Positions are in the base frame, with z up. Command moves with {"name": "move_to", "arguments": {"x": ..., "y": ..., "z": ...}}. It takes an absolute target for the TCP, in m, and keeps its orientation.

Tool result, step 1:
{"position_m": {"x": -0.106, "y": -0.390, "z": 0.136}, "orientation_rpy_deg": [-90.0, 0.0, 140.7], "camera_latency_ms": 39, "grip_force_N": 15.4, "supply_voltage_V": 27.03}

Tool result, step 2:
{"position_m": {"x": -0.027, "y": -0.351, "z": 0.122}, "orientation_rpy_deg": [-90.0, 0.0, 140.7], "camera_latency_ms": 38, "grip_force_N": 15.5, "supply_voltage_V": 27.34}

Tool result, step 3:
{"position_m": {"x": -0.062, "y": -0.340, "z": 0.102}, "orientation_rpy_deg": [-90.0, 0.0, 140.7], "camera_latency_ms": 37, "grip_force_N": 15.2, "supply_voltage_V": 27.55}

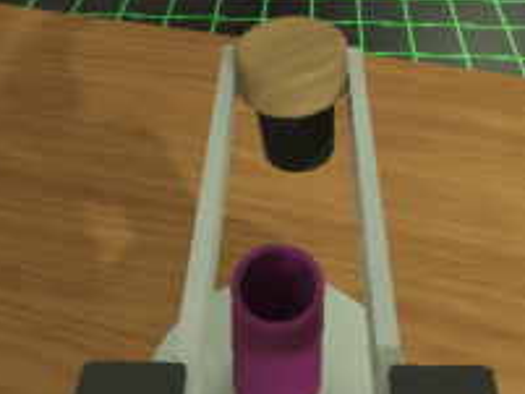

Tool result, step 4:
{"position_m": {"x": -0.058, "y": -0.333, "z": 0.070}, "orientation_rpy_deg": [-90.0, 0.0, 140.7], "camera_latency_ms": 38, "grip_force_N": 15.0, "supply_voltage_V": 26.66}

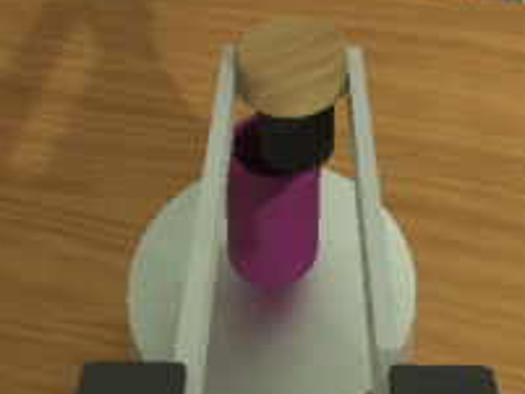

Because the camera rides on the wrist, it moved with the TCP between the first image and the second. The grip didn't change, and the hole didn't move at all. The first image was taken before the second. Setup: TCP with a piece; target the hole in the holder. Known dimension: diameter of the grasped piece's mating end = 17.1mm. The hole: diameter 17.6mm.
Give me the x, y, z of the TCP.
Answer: {"x": -0.058, "y": -0.333, "z": 0.070}

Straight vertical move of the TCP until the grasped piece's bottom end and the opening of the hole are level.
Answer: {"name": "move_to", "arguments": {"x": -0.058, "y": -0.333, "z": 0.069}}

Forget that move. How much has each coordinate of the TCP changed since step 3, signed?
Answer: {"x": 0.004, "y": 0.007, "z": -0.032}
